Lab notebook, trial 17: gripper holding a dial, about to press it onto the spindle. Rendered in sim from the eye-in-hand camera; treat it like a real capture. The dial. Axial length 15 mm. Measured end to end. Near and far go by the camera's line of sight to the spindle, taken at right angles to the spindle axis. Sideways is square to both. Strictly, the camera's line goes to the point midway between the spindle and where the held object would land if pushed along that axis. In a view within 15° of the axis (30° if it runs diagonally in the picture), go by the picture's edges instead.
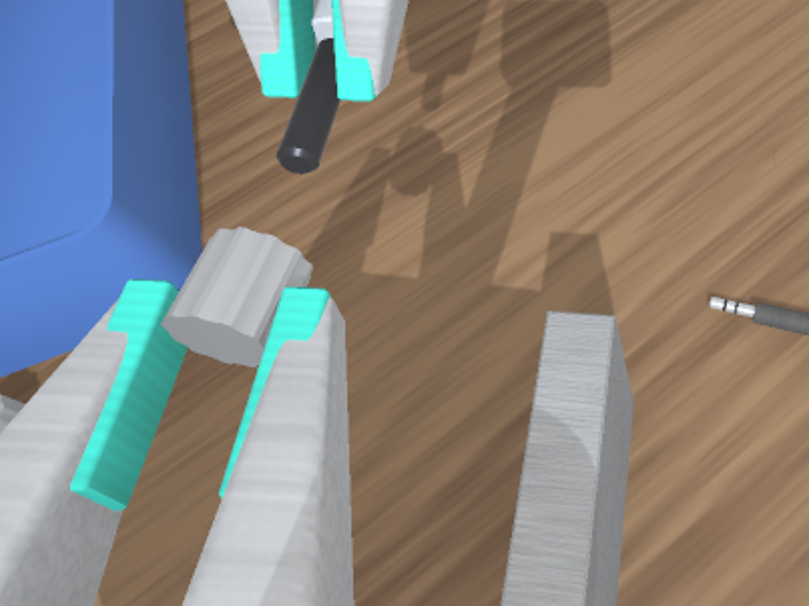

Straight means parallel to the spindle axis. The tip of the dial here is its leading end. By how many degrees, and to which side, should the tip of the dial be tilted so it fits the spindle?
7° to the left

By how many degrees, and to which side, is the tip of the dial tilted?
7° to the right

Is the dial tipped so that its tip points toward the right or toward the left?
Its tip points toward the right.
